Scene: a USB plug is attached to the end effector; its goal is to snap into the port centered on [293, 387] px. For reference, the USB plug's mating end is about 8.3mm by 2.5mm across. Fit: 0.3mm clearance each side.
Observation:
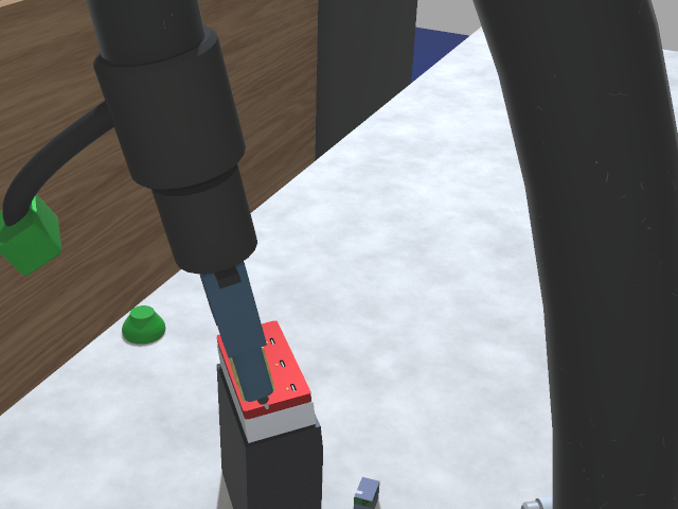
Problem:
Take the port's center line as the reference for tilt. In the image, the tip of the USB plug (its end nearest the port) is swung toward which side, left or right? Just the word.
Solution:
right

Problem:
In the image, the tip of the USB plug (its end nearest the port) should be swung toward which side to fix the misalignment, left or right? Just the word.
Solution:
left

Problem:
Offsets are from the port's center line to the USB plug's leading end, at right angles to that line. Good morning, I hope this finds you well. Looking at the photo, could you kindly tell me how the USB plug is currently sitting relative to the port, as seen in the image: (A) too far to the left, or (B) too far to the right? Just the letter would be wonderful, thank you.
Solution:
A

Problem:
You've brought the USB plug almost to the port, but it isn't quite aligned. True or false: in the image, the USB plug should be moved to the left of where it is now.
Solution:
False

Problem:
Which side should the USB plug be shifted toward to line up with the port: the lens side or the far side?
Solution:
the far side
